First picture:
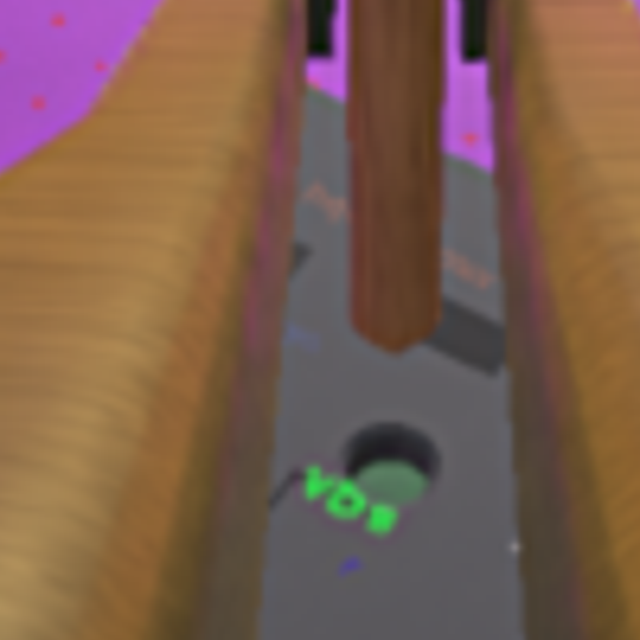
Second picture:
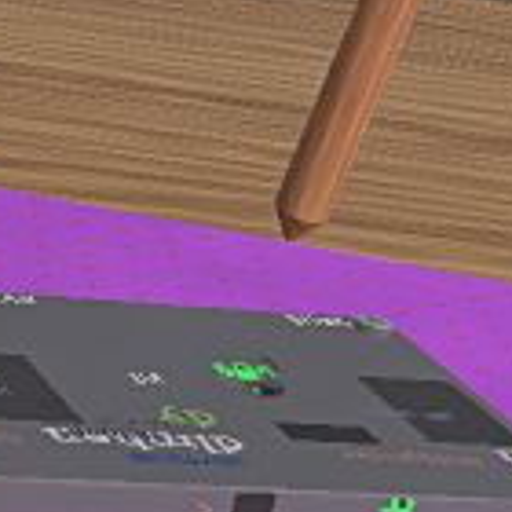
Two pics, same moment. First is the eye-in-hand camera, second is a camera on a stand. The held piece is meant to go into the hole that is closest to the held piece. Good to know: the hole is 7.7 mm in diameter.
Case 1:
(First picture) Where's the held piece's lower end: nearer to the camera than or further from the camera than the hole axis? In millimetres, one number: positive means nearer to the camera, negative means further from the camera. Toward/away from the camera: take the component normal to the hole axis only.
-1
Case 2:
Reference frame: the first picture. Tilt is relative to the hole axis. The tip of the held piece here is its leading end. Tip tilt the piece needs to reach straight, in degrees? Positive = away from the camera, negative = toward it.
+10°
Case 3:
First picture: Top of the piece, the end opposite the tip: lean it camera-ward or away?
Camera-ward
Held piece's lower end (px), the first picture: [394, 348]
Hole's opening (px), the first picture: [389, 466]
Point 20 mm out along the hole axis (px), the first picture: [388, 362]
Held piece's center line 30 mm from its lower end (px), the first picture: [396, 100]
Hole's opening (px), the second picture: [251, 383]
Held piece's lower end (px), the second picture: [288, 238]
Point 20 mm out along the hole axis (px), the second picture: [284, 246]
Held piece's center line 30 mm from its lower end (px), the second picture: [372, 40]
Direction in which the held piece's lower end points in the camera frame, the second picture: [-0.31, 0.88, 0.35]
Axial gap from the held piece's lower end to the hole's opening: 21 mm
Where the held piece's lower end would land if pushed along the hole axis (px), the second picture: [252, 385]
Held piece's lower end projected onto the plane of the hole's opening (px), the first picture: [394, 461]
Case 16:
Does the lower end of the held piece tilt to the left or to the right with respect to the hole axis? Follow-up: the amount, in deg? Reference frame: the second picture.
Left, 8°
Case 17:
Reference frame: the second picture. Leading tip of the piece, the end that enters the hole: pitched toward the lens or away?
Away
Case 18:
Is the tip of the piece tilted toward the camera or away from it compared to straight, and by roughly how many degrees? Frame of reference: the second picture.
Away from the camera, 5°
